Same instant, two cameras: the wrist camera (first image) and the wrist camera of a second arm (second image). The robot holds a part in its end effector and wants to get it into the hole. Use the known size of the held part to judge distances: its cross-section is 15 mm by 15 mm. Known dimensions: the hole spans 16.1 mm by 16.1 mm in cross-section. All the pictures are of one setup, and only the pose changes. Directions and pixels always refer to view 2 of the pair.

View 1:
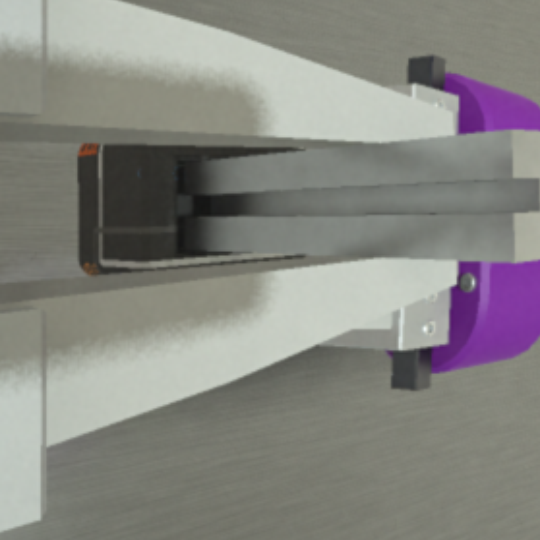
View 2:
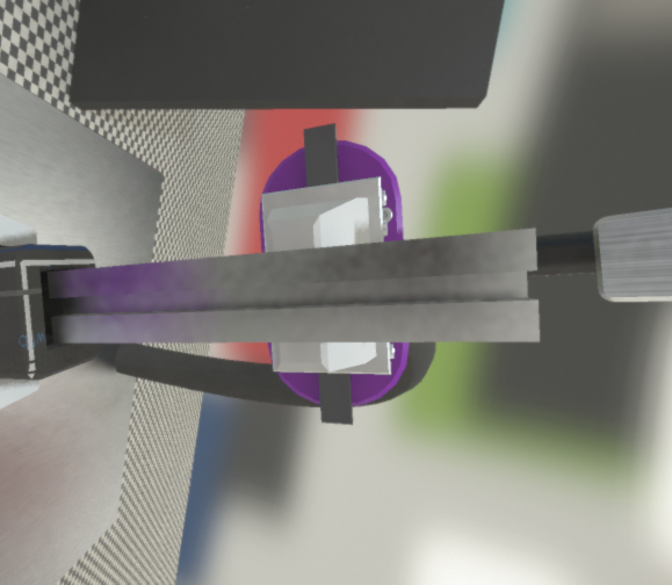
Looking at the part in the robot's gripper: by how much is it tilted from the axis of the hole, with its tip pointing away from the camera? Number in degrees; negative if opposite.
0
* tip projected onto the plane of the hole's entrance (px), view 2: [68, 304]

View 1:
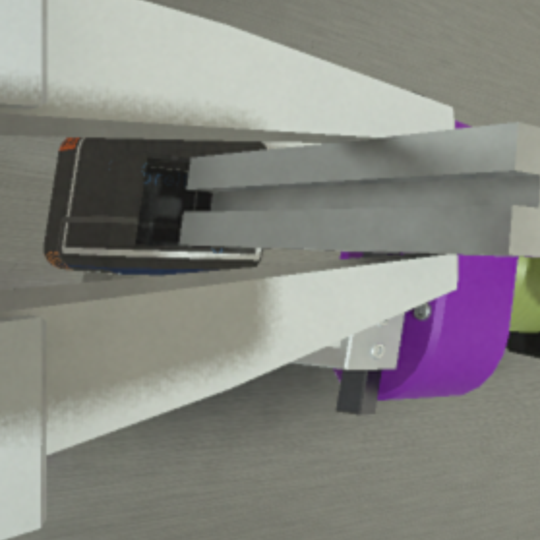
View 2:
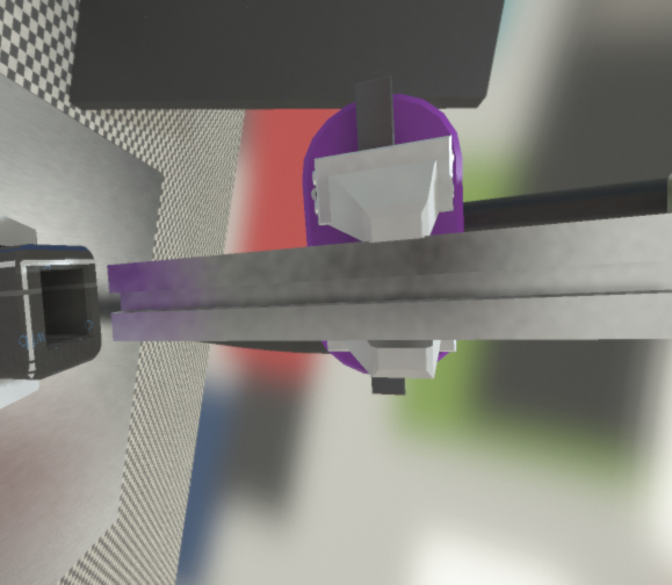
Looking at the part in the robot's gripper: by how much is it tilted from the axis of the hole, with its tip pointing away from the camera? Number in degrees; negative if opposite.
0
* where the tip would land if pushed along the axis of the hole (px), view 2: [68, 303]

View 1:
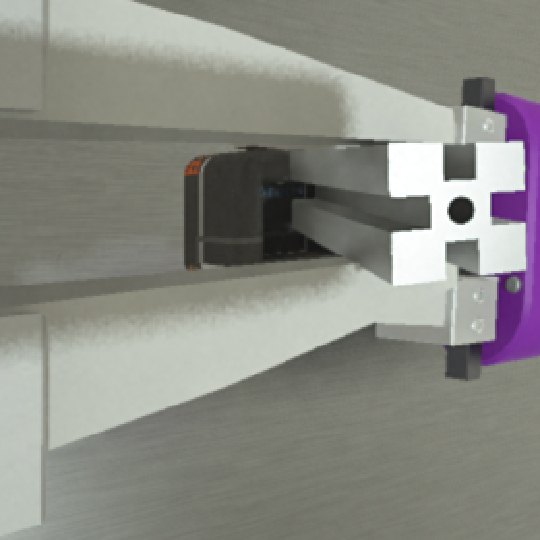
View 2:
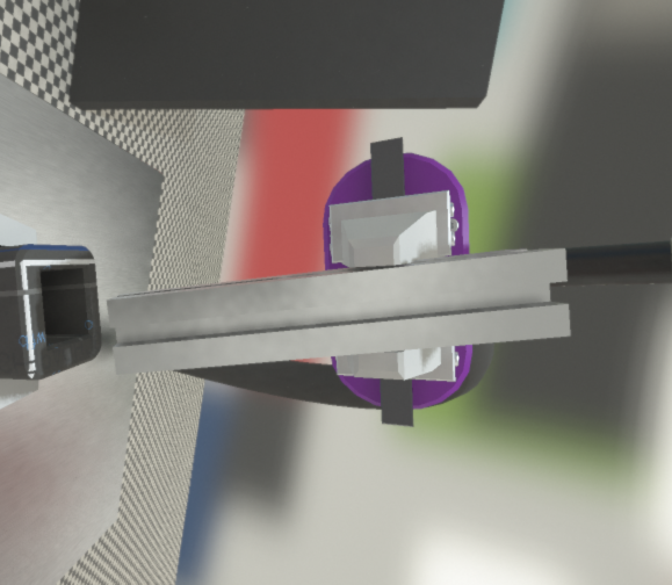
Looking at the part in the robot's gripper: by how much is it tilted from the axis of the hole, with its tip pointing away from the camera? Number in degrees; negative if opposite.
-17
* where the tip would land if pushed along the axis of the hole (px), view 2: [71, 332]

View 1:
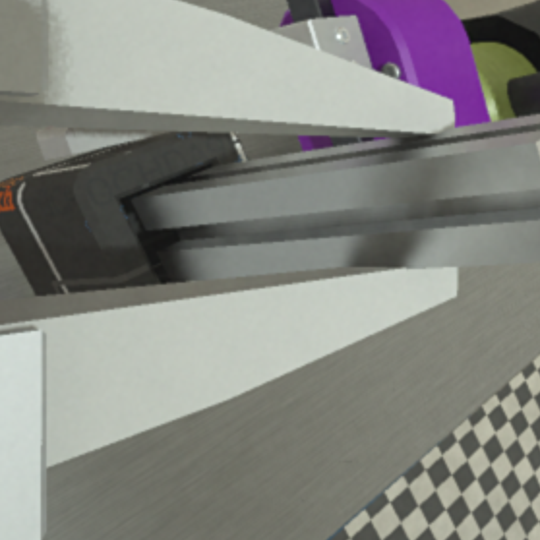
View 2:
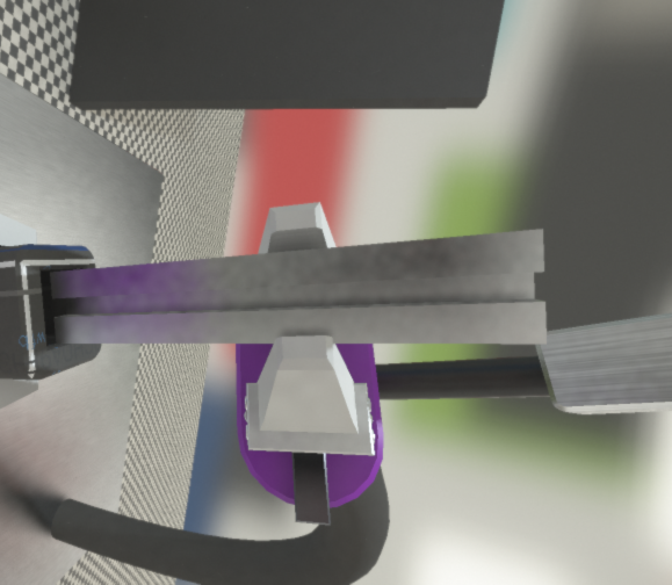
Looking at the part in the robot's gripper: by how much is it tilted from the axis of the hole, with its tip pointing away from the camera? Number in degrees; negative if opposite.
0
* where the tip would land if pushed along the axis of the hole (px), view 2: [69, 304]

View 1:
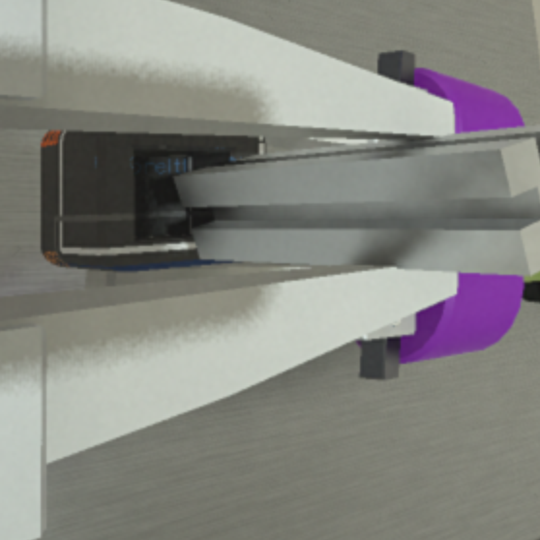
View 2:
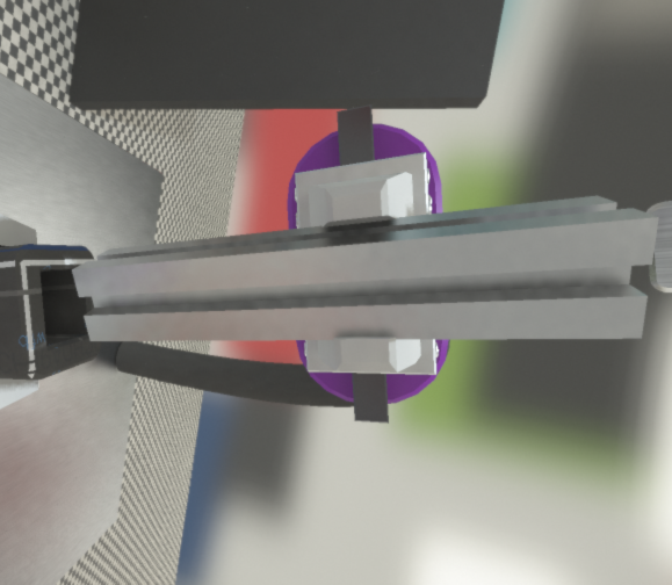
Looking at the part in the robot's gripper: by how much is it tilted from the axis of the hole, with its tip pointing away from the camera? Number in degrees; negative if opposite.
0
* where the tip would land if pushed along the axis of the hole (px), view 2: [60, 295]
